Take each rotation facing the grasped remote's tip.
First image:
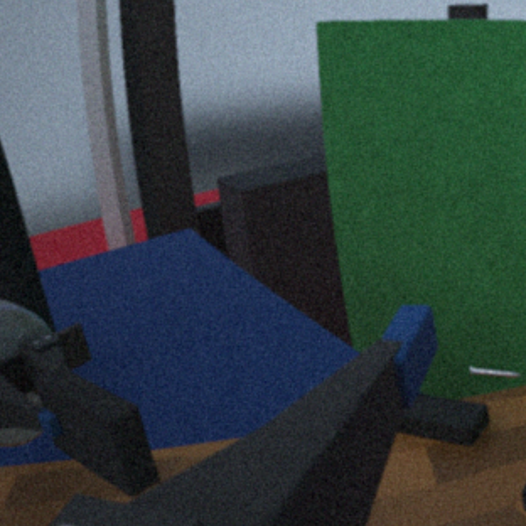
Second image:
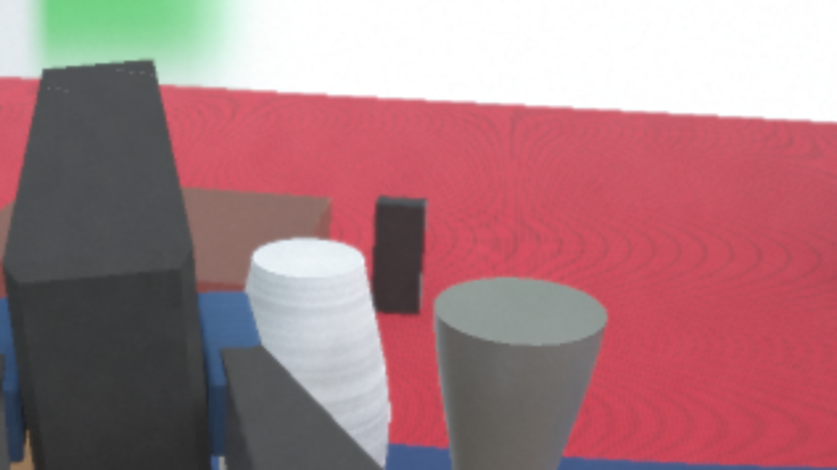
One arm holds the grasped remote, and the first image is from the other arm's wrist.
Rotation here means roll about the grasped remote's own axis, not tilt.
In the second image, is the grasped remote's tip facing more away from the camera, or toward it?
Away

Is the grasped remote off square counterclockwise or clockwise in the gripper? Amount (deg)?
Clockwise, 4.1°
